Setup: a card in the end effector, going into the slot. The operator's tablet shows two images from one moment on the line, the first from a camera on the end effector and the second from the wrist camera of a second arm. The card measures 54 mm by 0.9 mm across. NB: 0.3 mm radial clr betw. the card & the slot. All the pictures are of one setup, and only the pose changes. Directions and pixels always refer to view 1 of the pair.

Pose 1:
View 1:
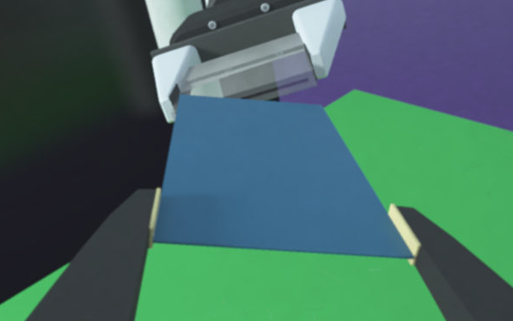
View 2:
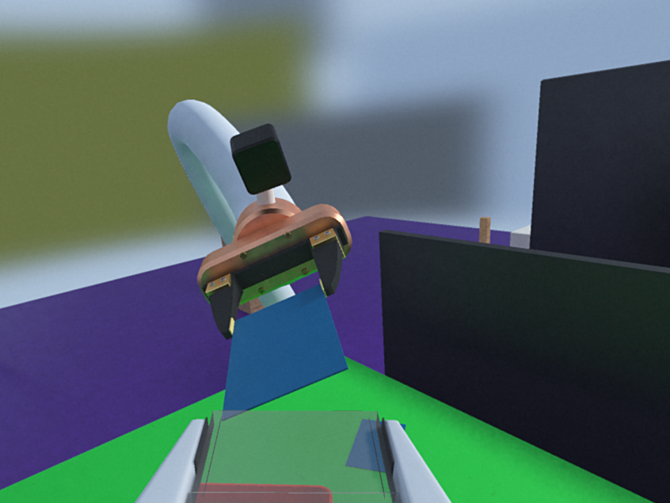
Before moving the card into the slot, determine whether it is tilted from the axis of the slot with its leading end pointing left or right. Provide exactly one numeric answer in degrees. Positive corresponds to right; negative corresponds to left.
-5
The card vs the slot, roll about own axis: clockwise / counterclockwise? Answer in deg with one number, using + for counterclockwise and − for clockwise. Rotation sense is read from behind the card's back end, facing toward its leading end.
-24
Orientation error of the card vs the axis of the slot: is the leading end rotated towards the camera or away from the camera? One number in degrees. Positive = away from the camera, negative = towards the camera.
-1
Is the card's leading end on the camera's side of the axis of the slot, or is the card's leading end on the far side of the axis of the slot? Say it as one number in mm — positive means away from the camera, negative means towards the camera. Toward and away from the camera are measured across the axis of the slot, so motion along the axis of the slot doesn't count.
-3.3
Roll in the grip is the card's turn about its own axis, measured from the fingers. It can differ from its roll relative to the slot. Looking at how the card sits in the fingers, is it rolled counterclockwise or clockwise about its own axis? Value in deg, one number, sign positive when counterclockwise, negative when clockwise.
0
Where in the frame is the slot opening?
(242, 99)
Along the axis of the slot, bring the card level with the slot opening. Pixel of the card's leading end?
(251, 91)
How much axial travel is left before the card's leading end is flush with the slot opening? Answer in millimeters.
10.4 mm

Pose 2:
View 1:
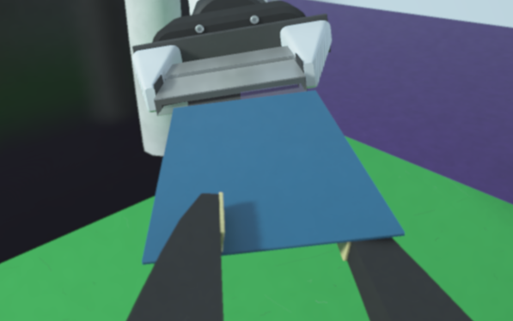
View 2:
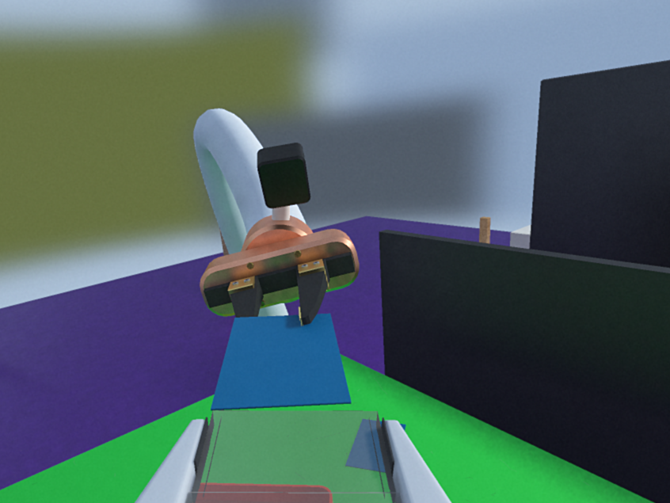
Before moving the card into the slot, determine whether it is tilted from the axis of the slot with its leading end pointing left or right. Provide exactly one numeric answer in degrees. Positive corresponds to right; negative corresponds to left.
-2
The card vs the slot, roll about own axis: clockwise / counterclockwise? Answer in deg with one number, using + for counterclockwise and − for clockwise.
-2
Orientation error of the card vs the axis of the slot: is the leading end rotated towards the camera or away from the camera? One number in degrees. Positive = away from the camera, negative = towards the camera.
-5
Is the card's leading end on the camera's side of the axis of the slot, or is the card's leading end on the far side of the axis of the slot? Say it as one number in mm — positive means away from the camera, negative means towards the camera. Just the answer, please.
-0.3
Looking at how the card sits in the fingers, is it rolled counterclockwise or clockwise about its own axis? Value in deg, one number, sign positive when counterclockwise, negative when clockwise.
12
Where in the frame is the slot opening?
(229, 96)
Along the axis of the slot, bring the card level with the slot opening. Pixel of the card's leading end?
(243, 95)
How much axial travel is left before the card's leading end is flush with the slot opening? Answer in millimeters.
6.5 mm

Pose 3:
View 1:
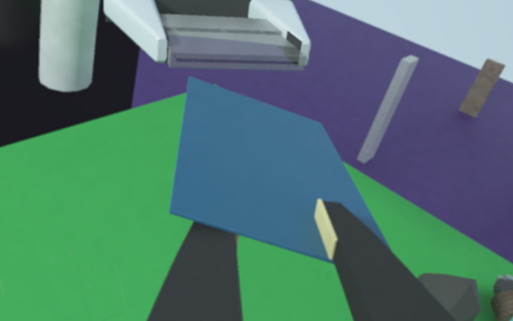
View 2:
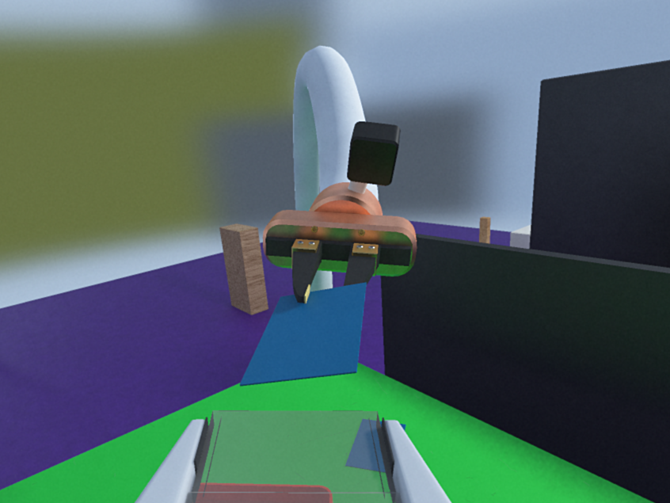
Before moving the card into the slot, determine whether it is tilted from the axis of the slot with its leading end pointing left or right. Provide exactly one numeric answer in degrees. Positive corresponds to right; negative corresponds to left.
10
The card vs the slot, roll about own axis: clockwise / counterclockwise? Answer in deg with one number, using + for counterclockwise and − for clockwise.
-16
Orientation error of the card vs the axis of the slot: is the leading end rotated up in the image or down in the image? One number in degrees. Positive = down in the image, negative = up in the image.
2
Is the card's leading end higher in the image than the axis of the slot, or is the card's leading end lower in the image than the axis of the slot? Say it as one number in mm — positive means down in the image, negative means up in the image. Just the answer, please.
5.7
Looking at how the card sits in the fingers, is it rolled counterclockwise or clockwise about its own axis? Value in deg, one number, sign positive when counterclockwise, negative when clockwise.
-16
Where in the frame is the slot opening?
(239, 61)
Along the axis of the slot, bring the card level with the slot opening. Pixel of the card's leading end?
(238, 74)
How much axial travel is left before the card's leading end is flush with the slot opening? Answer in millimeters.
30.2 mm
